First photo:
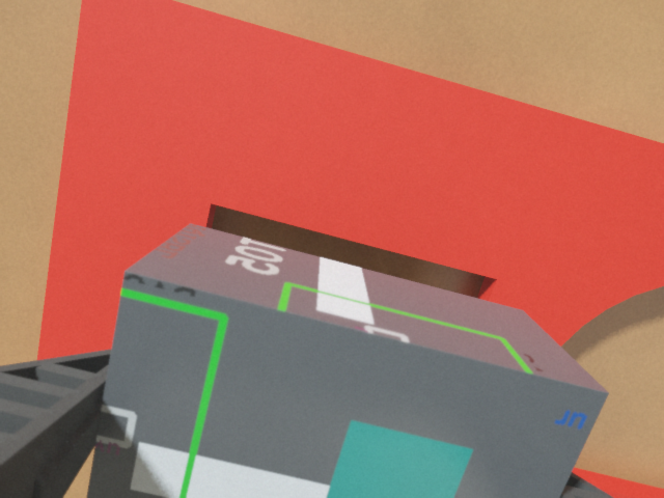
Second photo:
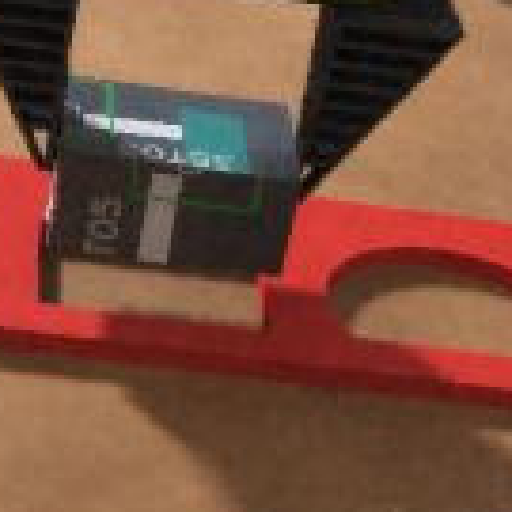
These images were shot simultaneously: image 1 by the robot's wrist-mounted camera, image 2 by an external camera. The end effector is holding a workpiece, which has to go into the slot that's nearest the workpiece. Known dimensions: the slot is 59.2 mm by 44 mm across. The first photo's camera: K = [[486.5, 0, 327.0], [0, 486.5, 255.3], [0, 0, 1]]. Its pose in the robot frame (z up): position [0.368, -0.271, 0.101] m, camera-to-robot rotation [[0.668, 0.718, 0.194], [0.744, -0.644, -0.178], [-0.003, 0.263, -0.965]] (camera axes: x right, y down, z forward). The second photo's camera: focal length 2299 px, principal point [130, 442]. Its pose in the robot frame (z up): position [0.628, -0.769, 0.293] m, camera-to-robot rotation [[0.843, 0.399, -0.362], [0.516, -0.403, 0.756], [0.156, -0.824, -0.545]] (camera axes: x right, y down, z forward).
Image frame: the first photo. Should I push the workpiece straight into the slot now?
Yes. It's lined up and straight, so slide it straight in.
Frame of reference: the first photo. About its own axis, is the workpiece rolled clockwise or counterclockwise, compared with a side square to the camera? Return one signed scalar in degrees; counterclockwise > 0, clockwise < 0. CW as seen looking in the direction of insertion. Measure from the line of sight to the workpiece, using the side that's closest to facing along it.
-15
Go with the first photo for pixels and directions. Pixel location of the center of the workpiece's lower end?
[327, 378]
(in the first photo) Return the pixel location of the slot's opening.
[327, 340]
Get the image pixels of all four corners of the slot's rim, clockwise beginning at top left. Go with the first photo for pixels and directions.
[210, 203], [496, 279], [428, 458], [170, 397]
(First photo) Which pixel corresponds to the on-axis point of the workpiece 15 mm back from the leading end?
[326, 429]
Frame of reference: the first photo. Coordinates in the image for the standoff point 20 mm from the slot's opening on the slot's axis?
[327, 390]
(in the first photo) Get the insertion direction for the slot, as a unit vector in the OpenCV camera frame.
[0.00, -0.26, 0.96]
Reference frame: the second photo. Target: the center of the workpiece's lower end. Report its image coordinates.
[162, 221]
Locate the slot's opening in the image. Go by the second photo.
[152, 273]
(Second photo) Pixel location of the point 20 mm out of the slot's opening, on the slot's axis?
[165, 205]
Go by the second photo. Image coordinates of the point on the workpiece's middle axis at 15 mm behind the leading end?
[171, 169]
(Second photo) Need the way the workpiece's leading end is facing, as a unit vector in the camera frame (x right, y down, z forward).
[-0.16, 0.82, 0.54]
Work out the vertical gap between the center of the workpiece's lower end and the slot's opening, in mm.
15.5
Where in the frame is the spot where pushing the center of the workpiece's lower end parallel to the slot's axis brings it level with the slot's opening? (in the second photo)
[152, 274]
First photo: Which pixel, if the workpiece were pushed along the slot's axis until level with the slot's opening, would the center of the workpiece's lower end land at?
[327, 341]
